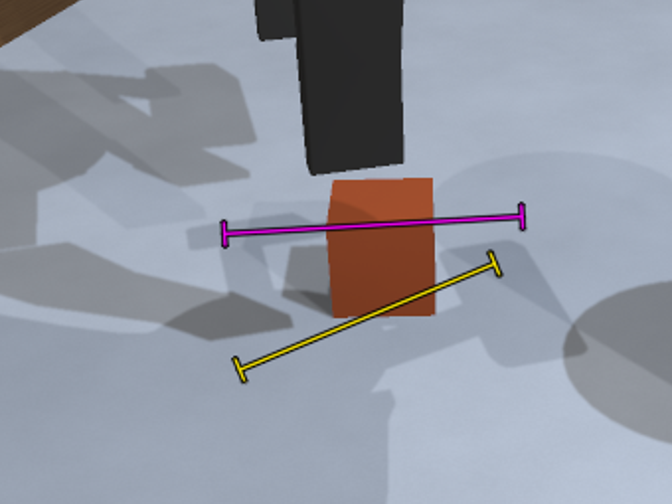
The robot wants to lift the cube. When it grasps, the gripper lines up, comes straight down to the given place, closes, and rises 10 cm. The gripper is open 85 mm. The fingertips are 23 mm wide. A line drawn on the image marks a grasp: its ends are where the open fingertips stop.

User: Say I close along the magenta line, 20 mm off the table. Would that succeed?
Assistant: Yes.
